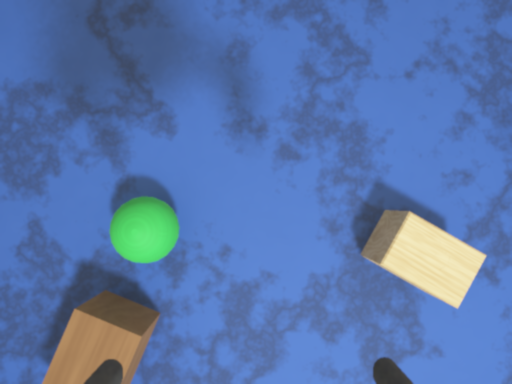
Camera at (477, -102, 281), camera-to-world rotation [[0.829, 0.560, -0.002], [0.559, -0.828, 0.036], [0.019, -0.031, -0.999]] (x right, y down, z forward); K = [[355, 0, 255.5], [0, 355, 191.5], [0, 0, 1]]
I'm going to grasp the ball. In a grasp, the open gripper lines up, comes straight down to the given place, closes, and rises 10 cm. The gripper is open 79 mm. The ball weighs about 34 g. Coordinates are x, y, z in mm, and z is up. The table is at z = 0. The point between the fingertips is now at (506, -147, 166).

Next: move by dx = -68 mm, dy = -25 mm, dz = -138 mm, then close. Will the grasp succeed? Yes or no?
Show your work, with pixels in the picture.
Open fingertips: (92, 254) and (205, 254)
Their height above the table: 28 mm
Way in: clear.
The fingers overlap it by 16 mm from their tips.
They meet a corner or a slope.
That's too steep for friction to hold.
Answer: No
